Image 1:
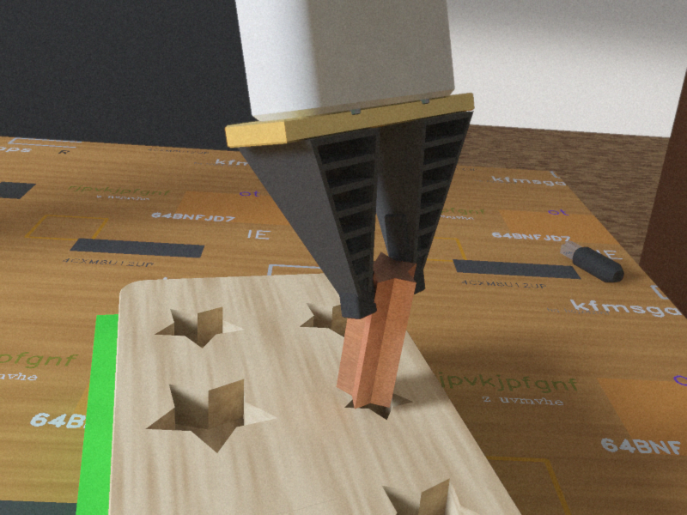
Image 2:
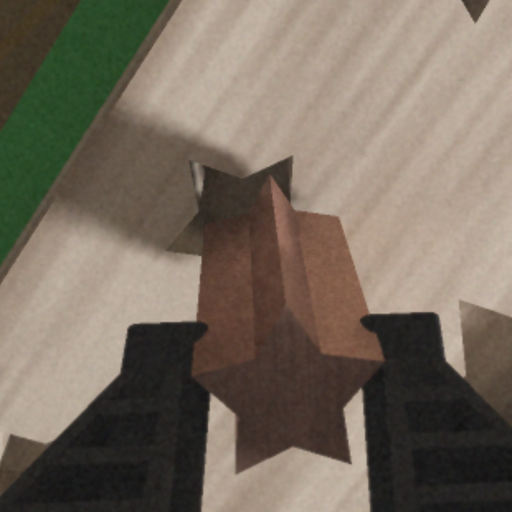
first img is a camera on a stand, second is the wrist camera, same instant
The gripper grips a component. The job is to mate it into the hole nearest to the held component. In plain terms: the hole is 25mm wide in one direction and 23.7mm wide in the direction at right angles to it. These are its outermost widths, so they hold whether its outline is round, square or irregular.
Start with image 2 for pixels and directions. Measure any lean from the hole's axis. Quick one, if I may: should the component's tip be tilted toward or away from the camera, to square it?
Toward
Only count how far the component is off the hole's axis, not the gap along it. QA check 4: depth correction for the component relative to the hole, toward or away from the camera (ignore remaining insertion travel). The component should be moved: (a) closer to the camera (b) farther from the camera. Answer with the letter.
a
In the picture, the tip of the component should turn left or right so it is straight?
right
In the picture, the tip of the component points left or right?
left
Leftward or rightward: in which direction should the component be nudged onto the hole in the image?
Leftward
